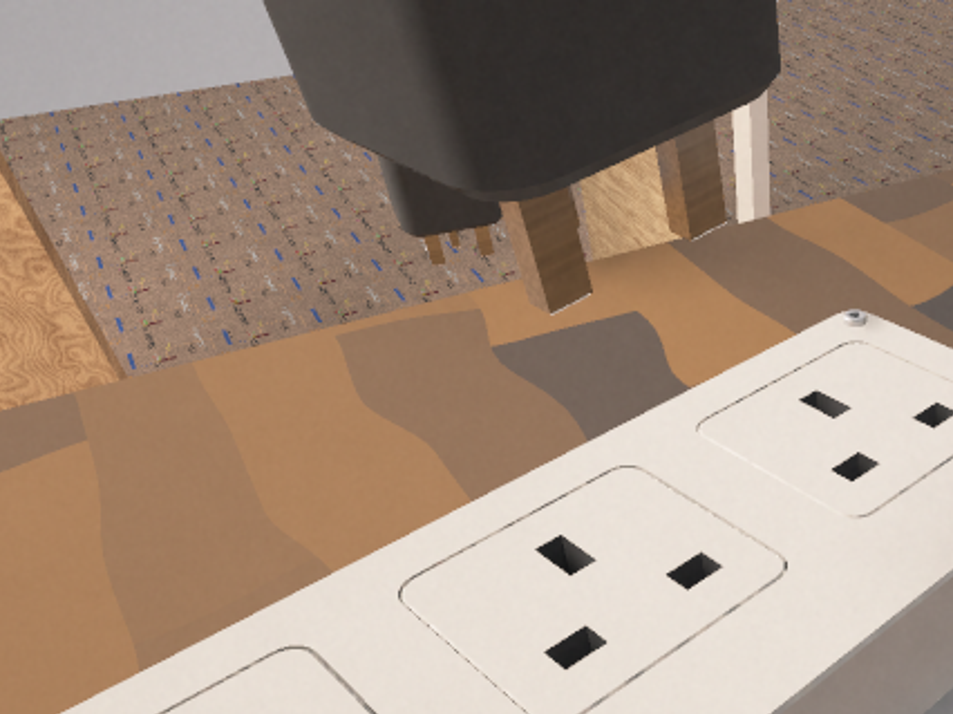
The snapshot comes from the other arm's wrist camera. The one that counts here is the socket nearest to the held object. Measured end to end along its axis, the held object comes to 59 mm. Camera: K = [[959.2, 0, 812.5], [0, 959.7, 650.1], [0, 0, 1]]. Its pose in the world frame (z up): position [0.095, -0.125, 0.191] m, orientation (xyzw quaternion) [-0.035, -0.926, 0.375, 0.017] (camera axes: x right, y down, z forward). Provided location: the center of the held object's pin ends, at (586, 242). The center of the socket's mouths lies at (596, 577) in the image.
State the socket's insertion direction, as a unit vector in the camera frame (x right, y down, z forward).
[-0.01, 0.70, 0.72]

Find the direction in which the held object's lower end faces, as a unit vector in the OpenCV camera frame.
[0.06, 0.65, 0.75]

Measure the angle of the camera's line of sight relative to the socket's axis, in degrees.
50

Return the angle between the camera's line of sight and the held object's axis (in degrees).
65

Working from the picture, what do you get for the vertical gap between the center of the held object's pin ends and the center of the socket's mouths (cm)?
4.3

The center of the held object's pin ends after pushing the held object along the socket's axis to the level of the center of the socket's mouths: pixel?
(630, 511)

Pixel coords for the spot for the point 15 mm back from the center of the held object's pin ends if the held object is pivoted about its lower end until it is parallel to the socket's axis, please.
(564, 113)

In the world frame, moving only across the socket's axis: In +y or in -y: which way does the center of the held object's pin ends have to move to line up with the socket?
+y

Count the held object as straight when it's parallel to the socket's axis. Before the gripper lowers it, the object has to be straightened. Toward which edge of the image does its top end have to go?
Right

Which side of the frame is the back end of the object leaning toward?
Left

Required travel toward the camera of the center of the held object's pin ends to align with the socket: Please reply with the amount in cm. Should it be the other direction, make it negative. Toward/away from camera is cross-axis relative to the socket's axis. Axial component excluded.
1.5

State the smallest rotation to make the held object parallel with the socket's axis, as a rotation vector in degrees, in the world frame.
[3, -4, 0]

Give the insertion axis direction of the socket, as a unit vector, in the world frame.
[0.00, 0.00, -1.00]

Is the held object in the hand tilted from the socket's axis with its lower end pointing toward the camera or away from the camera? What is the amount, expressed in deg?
2 deg away

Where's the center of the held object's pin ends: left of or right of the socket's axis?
Right

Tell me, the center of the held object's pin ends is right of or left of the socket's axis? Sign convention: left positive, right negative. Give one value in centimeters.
-0.7

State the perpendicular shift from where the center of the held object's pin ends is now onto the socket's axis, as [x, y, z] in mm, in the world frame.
[4.1, 15.6, 0.0]
